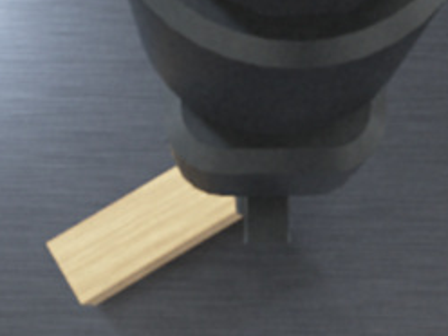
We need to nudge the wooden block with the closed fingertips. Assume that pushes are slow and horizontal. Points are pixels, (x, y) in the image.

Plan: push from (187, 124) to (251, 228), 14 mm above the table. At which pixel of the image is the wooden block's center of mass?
(153, 227)

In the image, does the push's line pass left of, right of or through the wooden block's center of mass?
Right of it

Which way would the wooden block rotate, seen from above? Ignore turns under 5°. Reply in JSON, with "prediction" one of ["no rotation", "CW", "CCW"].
{"prediction": "CW"}
